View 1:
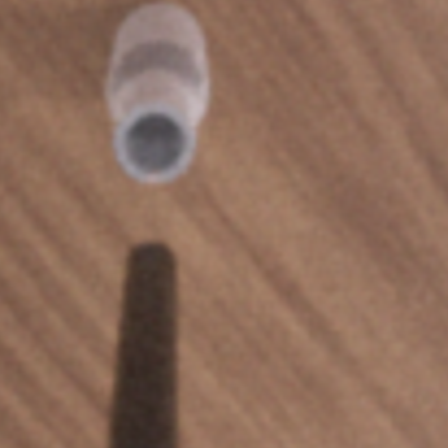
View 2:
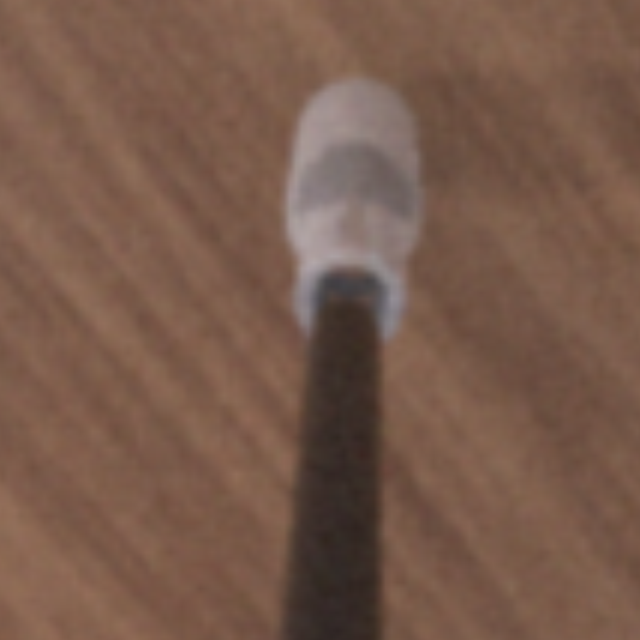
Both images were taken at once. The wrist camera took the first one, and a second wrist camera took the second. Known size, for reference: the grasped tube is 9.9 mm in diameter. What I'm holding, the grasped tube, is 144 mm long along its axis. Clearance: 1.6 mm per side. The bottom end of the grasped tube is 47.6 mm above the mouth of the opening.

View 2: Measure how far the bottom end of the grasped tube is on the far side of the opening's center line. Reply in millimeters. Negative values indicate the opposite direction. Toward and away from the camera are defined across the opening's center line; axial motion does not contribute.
-11.0
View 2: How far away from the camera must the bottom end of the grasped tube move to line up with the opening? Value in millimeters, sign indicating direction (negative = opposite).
+11.0
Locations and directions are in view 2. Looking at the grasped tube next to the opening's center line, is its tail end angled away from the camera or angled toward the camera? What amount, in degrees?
0°
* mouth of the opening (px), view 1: (154, 143)
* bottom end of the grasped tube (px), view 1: (151, 266)
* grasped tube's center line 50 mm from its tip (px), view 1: (146, 372)
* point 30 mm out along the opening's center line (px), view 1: (152, 181)
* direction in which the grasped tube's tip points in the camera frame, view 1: [0.06, -0.46, 0.89]
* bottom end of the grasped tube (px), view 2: (345, 334)
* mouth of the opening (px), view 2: (349, 304)
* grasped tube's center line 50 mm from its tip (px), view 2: (338, 482)
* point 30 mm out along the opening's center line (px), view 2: (347, 369)
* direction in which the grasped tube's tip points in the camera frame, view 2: [0.06, -0.46, 0.89]
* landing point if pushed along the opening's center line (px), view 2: (349, 235)
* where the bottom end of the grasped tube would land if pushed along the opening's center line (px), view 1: (154, 195)
